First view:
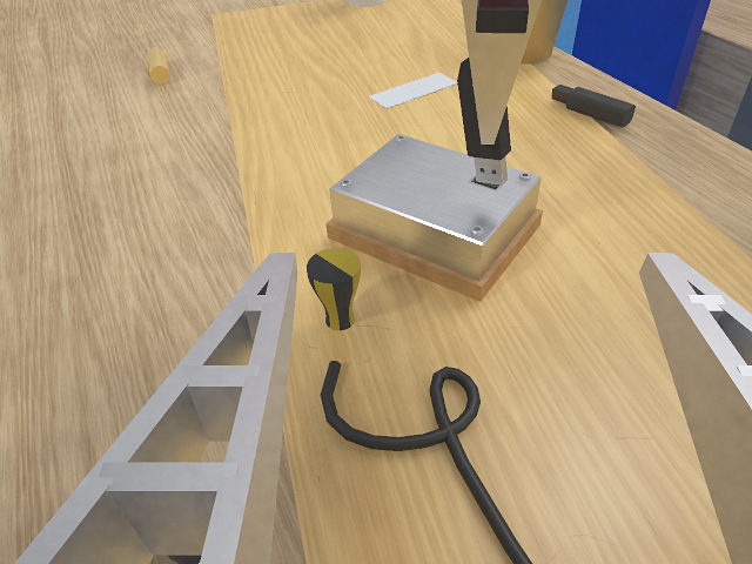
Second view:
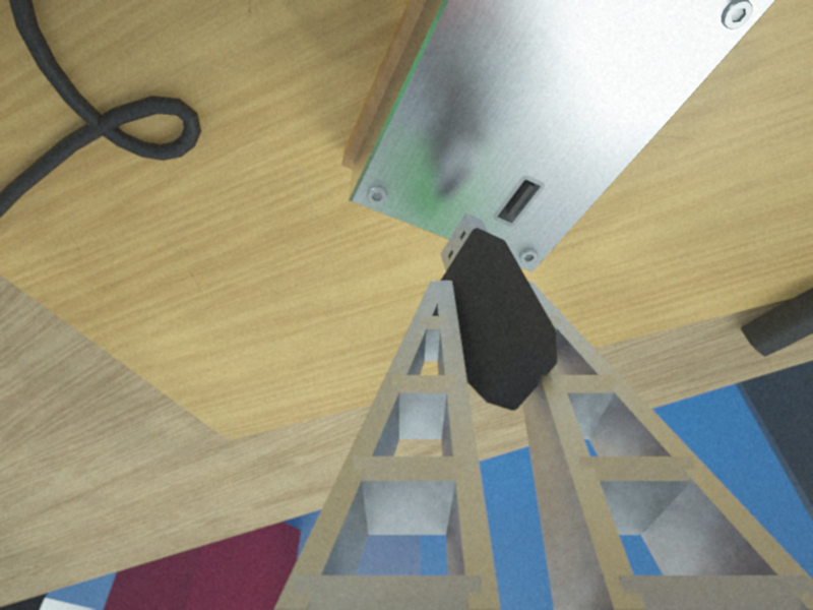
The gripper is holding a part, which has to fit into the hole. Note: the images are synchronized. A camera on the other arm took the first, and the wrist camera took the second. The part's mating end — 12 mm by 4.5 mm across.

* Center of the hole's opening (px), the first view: (485, 183)
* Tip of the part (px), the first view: (492, 181)
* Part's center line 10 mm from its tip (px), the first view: (489, 158)
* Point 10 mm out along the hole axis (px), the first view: (487, 163)
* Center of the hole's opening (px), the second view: (518, 201)
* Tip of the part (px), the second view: (460, 237)
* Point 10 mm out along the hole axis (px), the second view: (525, 226)
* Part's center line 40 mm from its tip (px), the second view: (505, 345)
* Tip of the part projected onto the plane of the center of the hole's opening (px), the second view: (456, 209)
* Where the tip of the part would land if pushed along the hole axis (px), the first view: (490, 203)
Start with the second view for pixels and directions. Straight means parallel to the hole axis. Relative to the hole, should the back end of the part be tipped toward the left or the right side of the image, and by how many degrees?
Toward the left side, 8.2 degrees
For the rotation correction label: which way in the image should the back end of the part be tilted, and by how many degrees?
Left, 8.2°
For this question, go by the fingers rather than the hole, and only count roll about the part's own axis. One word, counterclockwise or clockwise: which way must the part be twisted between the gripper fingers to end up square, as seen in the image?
counterclockwise
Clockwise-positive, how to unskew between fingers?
-27.5°
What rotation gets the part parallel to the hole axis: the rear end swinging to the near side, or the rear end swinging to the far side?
Far side
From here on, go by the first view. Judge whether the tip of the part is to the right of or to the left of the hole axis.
Right
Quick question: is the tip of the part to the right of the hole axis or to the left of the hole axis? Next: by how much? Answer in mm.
Right, 2.7 mm
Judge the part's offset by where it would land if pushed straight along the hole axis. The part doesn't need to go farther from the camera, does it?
Yes, it does.
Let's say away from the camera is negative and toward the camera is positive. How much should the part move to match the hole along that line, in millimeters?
-15.0 mm
